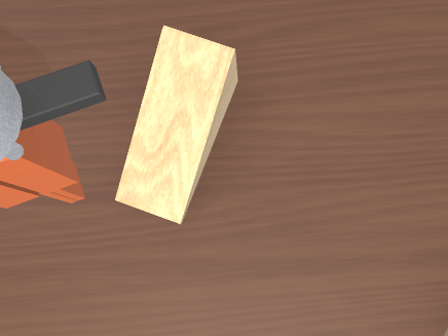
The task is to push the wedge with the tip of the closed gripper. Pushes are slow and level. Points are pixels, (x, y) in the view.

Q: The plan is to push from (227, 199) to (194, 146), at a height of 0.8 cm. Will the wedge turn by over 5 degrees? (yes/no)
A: yes
